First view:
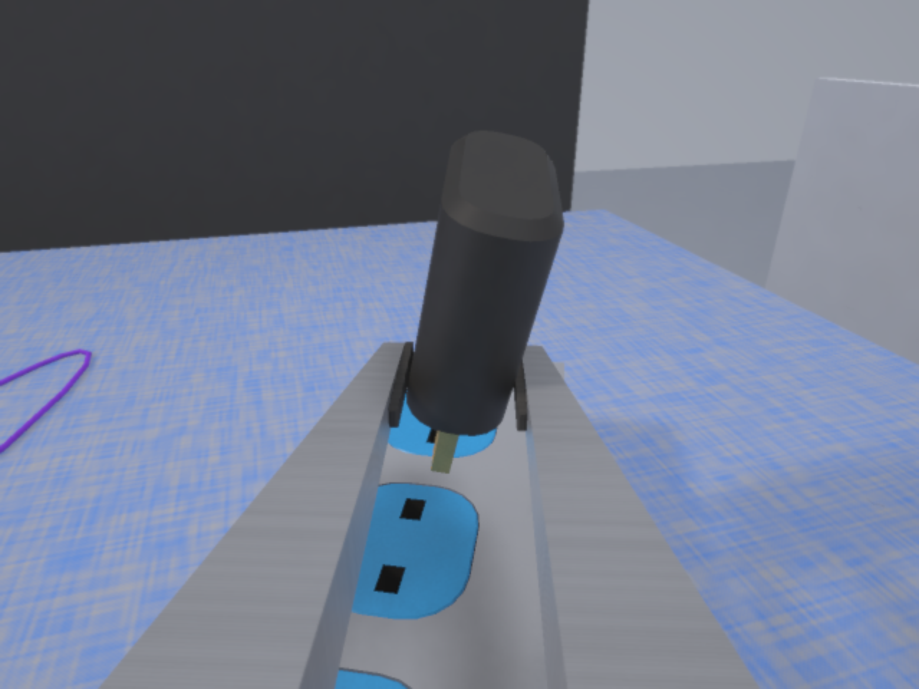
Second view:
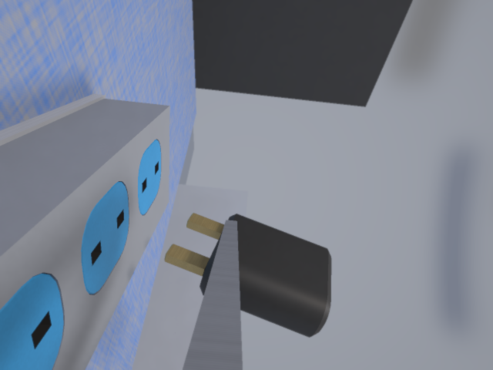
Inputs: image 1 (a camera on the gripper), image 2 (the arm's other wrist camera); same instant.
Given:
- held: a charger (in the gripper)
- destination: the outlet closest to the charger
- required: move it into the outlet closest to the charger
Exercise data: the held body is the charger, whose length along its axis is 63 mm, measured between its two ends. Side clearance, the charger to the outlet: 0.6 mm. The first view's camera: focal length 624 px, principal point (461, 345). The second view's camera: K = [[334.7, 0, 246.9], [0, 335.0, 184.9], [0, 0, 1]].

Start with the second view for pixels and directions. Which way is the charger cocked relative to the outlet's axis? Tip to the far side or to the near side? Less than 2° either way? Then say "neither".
neither
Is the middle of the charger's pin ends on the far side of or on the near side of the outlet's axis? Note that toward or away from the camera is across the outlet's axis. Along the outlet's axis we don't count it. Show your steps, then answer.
The second view: tip at (179, 234), outlet at (109, 234)
The first view: tip at (444, 426), outlet at (402, 541)
Let g be the gap along the axis, d the offset away from the second view's camera, and s the offset downward in the second view
s ≈ -2.5 mm
In the second view it looks 26.5 mm out along the axis: 0.94 g + 0.34 d = 26.5
In the first view it looks 10.8 mm across the axis (right is positive): 0.77 d + 0.64 s = 10.8
Solving: g = 22.4 mm, d = 16.1 mm
So: Far side
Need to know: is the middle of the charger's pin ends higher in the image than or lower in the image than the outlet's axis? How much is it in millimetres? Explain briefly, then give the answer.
Tip at (179, 234), outlet at (109, 234)
Gap along the axis ≈ 22.3 mm
Pushed straight in, it lands at (124, 229)
Its miss has a component of 6.7 px toward the top of the picture
Scale that way ≈ 2.64 px/mm
Offset = 6.7 / 2.64 = 2.5 mm
So: Higher, 2.5 mm
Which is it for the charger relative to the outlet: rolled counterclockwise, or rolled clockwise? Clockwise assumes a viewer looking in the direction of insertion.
Counterclockwise
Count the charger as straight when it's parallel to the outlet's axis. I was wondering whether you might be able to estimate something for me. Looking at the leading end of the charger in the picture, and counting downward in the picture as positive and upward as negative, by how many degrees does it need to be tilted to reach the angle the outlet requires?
+15°
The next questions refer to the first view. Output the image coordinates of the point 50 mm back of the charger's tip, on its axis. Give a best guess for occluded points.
(490, 236)
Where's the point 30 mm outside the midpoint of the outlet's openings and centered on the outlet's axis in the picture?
(397, 431)
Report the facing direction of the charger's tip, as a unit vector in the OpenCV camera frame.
[-0.18, 0.77, 0.61]
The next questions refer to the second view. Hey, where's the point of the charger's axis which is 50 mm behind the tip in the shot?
(293, 279)
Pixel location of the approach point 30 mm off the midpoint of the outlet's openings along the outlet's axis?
(192, 242)
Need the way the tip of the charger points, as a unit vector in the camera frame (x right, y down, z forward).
[-0.93, -0.35, 0.04]
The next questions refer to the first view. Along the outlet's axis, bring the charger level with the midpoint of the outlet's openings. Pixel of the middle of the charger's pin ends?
(444, 502)
